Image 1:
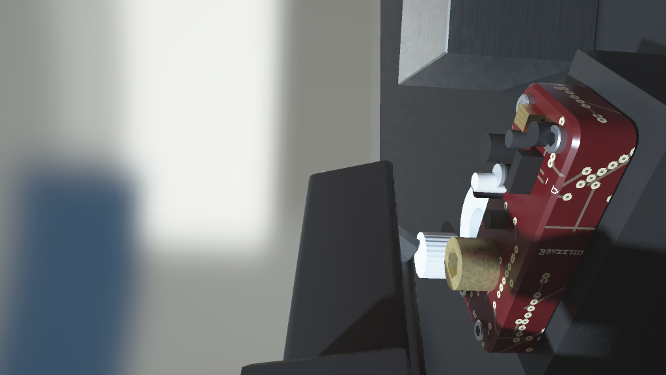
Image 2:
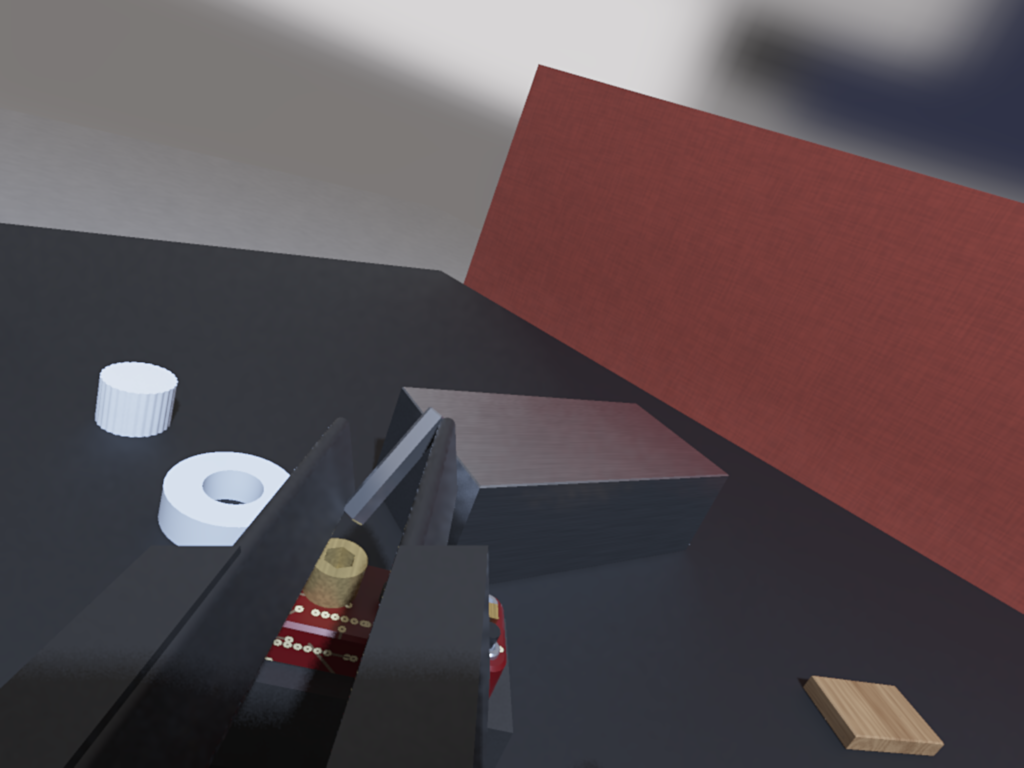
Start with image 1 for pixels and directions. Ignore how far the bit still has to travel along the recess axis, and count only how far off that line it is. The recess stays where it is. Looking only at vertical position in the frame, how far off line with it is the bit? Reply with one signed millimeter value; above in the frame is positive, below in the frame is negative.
+3 mm

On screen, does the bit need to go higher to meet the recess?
No

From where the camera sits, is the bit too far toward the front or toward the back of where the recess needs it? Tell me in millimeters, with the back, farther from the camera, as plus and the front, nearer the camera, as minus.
+3 mm

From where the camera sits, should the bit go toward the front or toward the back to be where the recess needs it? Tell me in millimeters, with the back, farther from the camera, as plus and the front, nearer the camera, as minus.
-3 mm

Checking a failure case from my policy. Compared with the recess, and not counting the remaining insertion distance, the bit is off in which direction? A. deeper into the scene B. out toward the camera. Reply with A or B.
A

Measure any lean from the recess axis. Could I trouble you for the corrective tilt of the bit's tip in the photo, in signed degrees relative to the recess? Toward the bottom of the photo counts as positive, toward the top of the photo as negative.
-34°

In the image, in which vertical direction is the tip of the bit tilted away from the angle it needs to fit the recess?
Down
